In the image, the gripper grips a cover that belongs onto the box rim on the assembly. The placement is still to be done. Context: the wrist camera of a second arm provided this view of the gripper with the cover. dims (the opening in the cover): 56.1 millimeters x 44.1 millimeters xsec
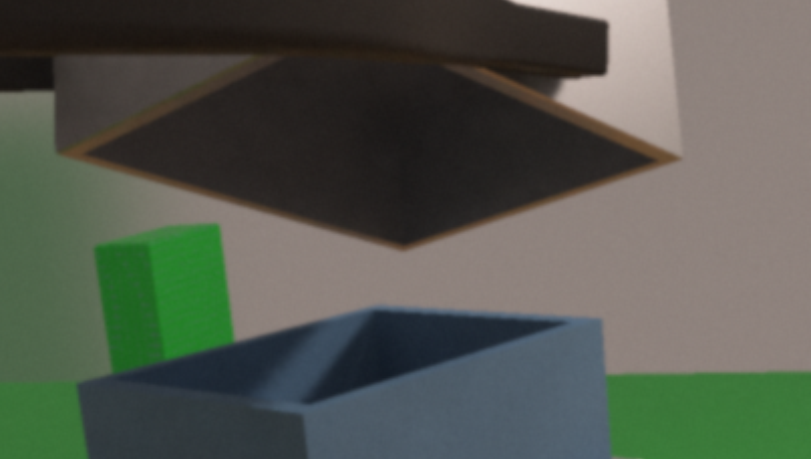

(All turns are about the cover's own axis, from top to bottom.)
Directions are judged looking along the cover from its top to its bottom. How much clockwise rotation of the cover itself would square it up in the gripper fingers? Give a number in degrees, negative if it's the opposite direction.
-2
